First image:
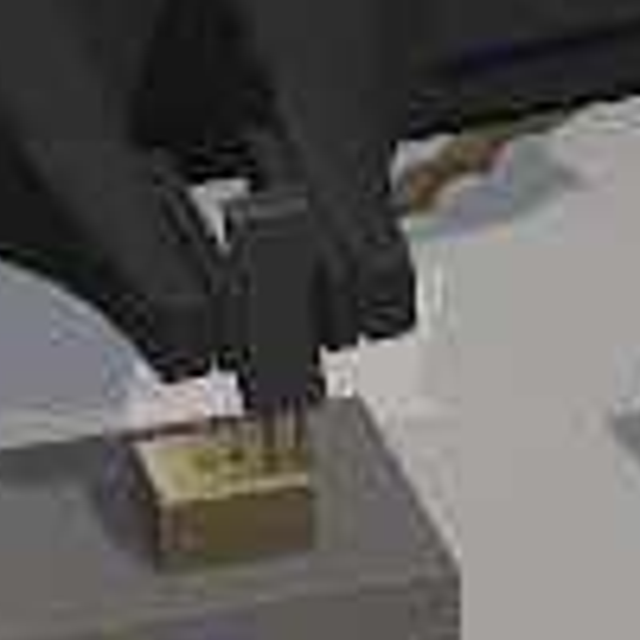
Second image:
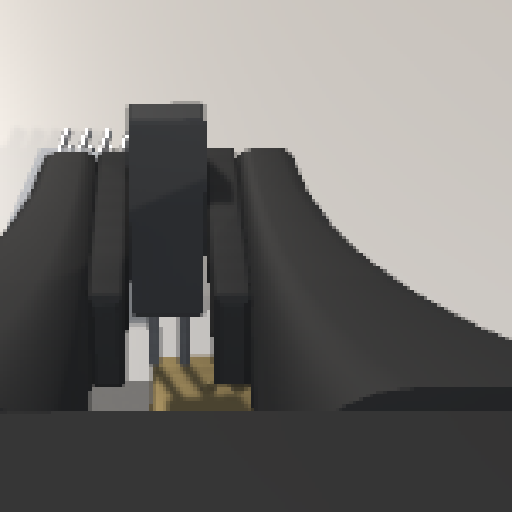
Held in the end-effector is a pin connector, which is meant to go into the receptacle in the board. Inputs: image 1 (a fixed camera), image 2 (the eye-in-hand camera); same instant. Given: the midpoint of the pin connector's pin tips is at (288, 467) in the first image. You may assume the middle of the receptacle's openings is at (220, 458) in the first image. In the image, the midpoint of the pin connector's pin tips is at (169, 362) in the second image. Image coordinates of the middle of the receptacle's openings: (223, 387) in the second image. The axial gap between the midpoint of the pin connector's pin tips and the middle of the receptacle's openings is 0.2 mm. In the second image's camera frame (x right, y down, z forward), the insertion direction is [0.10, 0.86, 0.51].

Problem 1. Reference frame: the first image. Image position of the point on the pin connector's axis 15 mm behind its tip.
(274, 301)

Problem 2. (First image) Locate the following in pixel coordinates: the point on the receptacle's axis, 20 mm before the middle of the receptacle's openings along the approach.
(211, 230)

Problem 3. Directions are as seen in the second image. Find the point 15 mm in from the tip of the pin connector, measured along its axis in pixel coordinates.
(167, 211)

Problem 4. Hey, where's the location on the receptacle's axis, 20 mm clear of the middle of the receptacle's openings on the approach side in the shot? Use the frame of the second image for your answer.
(213, 181)

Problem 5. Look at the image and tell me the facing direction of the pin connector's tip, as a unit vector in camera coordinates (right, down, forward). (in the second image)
[0.05, 0.88, 0.48]

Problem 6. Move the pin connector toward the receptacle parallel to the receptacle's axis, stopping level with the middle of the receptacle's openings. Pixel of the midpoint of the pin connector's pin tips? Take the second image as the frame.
(169, 365)

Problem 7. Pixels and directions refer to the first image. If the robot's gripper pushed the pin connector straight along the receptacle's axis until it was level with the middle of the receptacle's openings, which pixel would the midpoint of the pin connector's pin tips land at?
(288, 470)

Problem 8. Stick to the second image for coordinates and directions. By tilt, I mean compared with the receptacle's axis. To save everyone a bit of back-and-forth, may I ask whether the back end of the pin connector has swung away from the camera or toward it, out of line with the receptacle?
Away

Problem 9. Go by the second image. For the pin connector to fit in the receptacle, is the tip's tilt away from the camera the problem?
No

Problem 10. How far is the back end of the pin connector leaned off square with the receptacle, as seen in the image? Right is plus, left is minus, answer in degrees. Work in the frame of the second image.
3°

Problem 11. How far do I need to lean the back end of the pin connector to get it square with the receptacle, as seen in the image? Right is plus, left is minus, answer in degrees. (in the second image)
-3°

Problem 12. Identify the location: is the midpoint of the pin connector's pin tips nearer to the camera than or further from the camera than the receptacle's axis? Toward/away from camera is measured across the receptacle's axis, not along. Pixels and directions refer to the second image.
further

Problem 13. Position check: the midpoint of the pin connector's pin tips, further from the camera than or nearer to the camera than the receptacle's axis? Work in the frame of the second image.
further

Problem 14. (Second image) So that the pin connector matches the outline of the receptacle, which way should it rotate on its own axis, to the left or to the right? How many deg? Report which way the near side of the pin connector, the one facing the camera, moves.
Can't tell exactly from this view: somewhere between 16° left and 15° right. A closer look or another angle would help.
